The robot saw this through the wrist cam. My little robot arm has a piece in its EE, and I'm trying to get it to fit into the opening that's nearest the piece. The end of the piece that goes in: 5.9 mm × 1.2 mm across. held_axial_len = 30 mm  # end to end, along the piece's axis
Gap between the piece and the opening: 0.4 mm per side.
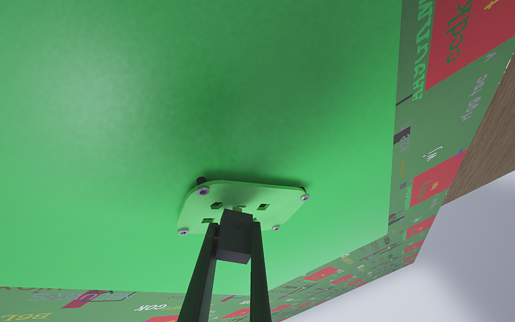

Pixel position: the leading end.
(237, 208)
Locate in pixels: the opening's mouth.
(241, 206)
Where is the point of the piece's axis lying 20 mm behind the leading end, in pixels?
(234, 238)
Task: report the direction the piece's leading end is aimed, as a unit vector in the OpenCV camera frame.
[-0.01, -0.59, 0.81]
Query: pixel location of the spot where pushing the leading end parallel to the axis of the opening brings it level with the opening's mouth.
(236, 206)
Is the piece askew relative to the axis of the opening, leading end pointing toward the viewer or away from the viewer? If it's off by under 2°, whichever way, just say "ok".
away
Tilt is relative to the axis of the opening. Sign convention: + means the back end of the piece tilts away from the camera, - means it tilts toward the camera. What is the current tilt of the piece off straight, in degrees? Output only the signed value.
-12
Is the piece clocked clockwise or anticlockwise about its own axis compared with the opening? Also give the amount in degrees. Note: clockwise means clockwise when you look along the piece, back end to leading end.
Unclear from this view: somewhere between 25° clockwise and 21° anticlockwise. I'd look again from closer, or from another side.
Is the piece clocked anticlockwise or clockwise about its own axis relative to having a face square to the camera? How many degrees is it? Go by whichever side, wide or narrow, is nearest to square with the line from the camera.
Unclear from this view: probably between 31° clockwise and 16° anticlockwise. I'd look again from closer, or from another side.
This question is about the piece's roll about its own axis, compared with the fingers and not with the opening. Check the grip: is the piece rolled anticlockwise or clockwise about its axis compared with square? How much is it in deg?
Unclear from this view: somewhere between 44° clockwise and 2° anticlockwise. I'd look again from closer, or from another side.
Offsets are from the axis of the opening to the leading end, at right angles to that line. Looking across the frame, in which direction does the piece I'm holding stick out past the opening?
To the left.
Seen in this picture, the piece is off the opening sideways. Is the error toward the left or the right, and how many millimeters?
Toward the left, 2.6 mm
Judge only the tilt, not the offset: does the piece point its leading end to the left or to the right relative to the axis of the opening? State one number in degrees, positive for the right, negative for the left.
15
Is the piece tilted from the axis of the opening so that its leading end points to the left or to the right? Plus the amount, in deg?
15° right
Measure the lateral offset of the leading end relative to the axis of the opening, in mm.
3.2
